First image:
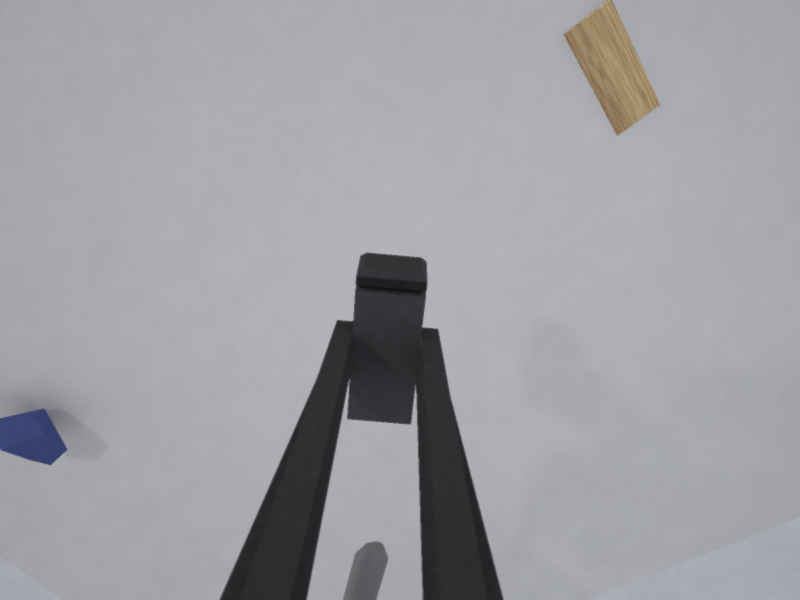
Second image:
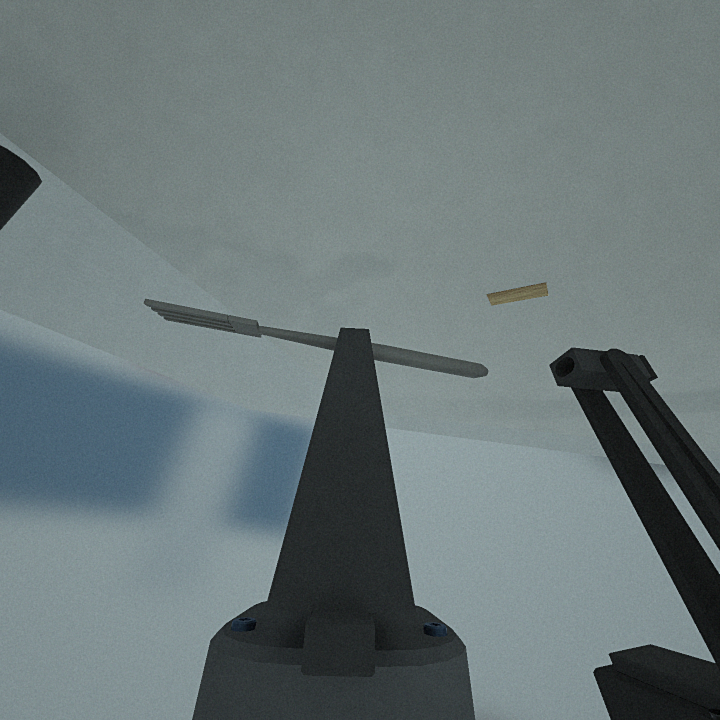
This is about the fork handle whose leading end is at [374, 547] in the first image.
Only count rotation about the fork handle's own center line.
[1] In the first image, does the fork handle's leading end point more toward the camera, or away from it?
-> toward

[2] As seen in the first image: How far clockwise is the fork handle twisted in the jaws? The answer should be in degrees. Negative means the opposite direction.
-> -22

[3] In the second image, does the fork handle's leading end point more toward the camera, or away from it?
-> away
